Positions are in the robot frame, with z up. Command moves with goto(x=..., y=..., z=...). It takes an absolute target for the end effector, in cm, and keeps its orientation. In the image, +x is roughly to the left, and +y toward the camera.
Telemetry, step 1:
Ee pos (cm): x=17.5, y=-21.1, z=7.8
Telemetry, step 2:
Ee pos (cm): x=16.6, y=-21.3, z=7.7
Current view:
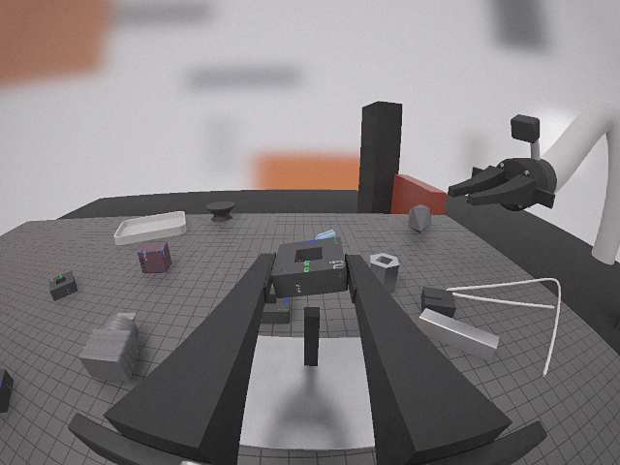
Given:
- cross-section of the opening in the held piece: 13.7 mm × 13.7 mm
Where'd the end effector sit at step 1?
x=17.5, y=-21.1, z=7.8
